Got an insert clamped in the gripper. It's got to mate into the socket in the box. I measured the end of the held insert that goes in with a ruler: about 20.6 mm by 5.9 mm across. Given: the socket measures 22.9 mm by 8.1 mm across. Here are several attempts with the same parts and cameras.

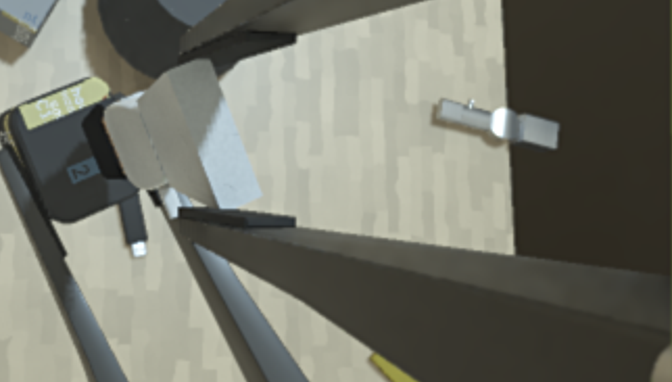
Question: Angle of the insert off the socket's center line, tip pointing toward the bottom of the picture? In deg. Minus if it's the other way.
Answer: 0
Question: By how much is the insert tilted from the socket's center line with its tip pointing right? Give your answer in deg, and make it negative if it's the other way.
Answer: 0
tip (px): (115, 143)
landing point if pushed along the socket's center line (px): (105, 144)

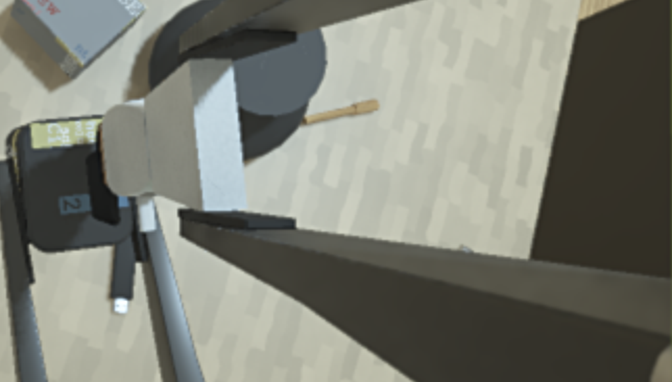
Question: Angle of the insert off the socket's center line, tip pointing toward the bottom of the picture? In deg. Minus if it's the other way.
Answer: 3
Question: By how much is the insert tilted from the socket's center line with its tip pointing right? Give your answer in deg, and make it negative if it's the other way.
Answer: -5
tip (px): (104, 154)
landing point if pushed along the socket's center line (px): (98, 155)
